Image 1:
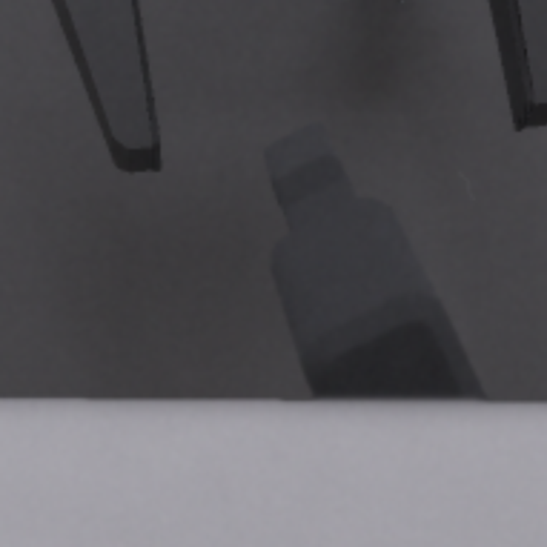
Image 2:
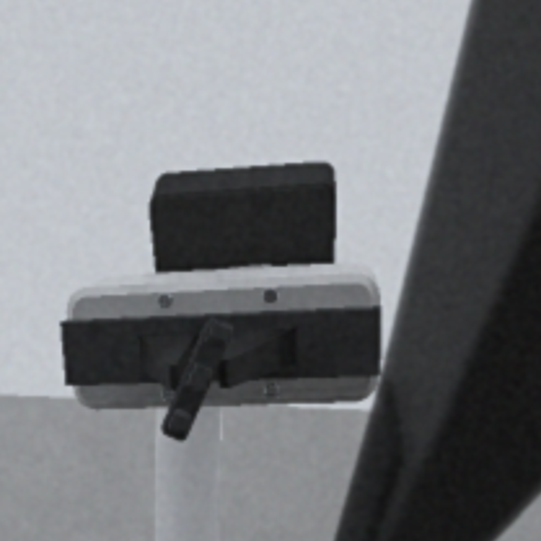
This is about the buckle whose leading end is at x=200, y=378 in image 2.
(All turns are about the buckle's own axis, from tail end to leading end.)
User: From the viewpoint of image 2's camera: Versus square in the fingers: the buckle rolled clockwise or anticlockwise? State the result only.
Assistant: clockwise

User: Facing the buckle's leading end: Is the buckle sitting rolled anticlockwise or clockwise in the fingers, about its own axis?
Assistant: clockwise

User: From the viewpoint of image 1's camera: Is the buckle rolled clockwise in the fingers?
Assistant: no
